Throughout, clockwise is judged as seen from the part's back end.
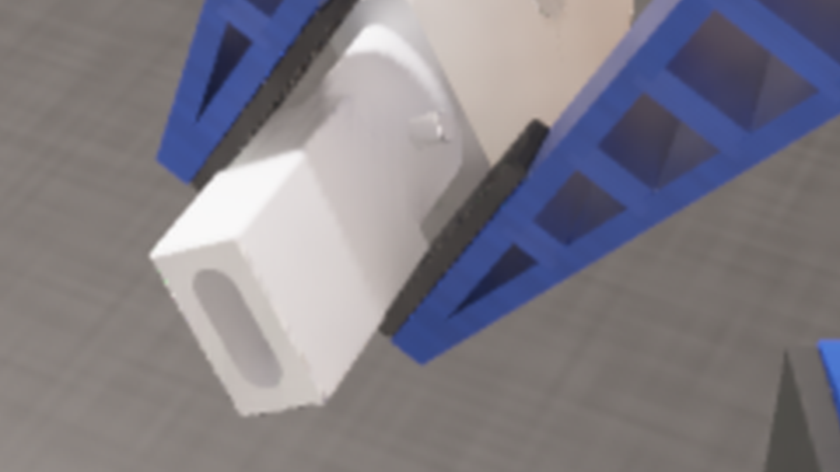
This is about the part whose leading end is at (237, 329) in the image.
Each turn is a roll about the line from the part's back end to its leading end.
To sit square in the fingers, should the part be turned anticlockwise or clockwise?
clockwise

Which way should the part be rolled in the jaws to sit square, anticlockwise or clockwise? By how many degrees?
31° clockwise
